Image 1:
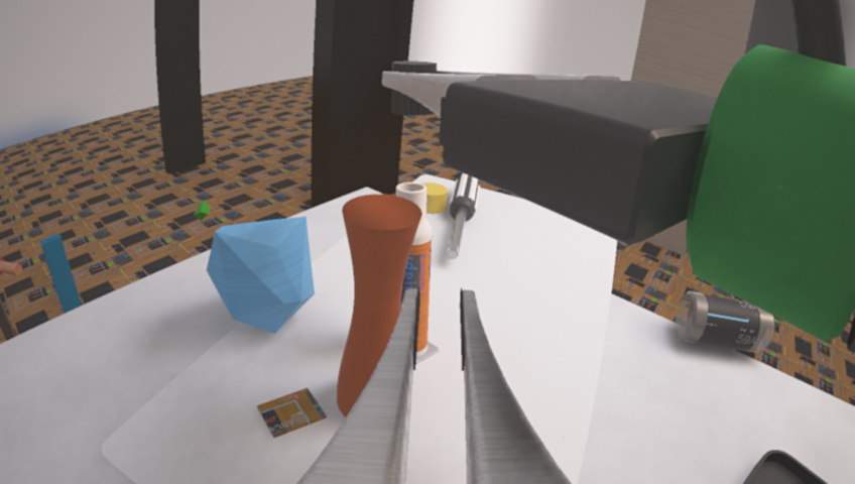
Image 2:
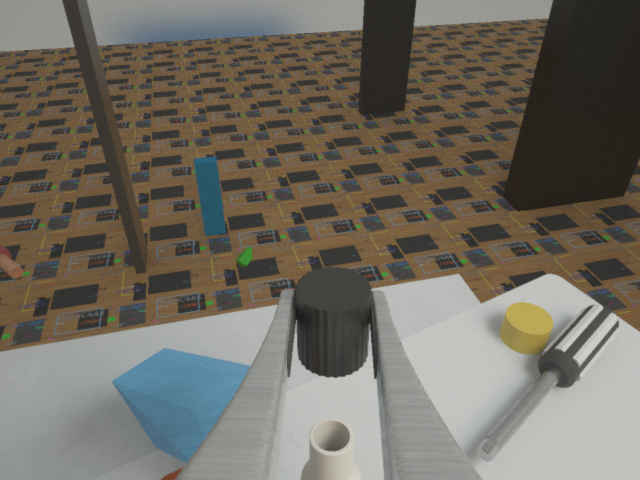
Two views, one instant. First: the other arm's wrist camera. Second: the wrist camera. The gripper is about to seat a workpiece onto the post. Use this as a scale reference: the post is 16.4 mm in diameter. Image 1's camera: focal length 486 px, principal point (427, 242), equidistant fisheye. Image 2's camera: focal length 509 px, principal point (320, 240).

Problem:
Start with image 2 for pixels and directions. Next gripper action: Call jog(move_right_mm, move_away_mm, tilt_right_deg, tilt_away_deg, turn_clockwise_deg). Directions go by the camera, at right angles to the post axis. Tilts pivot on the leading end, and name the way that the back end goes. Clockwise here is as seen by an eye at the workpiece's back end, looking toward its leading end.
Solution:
jog(0.1, 0.6, 0, 0, 0)
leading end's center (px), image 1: (413, 111)
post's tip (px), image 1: (411, 187)
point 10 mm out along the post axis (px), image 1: (411, 169)
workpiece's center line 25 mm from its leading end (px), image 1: (414, 63)
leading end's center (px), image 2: (332, 352)
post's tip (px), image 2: (331, 435)
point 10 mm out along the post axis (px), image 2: (331, 416)
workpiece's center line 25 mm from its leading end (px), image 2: (333, 288)
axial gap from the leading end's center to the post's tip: 41.5 mm
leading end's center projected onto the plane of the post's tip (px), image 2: (331, 436)
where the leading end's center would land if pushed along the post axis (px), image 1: (412, 187)

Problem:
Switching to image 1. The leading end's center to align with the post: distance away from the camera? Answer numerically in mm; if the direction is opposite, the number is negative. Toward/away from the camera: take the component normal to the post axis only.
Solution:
0.5

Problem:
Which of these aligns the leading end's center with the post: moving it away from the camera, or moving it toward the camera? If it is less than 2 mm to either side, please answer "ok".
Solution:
ok
